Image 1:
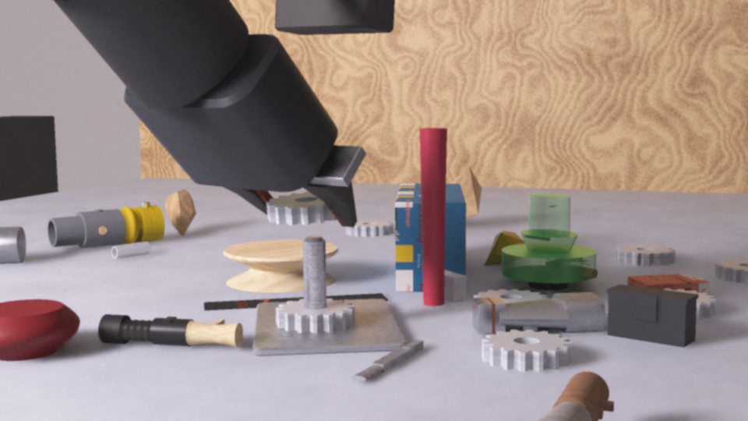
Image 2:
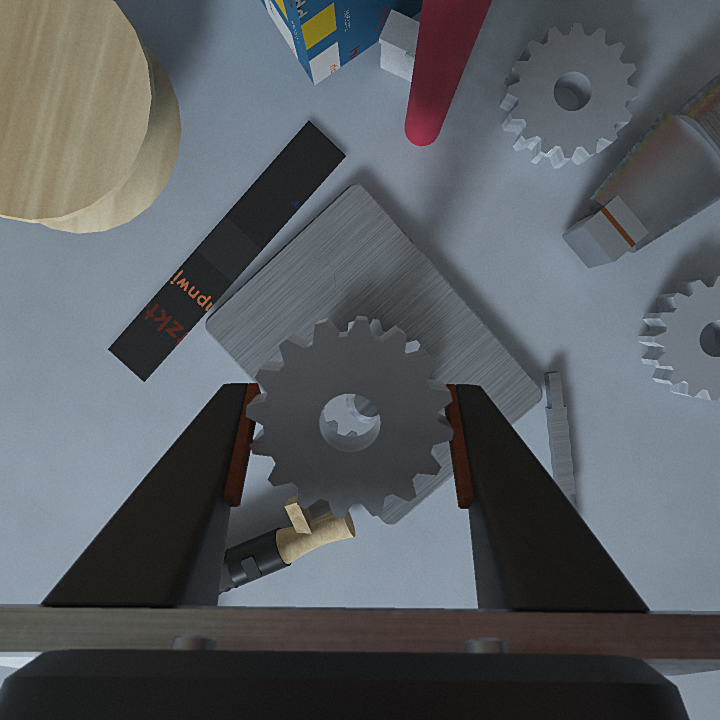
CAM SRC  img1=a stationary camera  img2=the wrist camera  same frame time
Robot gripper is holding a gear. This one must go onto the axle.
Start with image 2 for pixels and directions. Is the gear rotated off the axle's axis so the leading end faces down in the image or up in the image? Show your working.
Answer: Leading end at [351, 410]
10 mm back along its center line: [349, 425]
If it were straight, that would be at [348, 420]
The difference has a component of 5.3 px down in the image
At about 5.15 px/mm, that's 5.3 / 5.15 = 1.0 mm
Its rear end leans asin(1.0 / 10) = 6° that way, so its leading end points up in the image
Answer: Up
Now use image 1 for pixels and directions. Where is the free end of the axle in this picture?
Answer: [314, 236]
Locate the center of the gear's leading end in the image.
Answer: [307, 215]
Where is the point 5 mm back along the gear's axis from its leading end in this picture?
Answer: [306, 206]
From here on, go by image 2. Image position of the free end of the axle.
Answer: [369, 401]
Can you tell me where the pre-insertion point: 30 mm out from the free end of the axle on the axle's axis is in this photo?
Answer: [370, 432]
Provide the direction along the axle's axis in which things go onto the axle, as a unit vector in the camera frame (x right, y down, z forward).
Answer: [0.02, -0.08, 1.00]
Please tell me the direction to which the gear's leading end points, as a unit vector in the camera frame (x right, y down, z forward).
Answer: [0.01, -0.18, 0.98]
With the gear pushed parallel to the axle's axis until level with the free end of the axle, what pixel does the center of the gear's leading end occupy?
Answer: [352, 401]
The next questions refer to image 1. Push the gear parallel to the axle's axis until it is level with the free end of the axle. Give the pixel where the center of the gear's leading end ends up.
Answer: [308, 236]
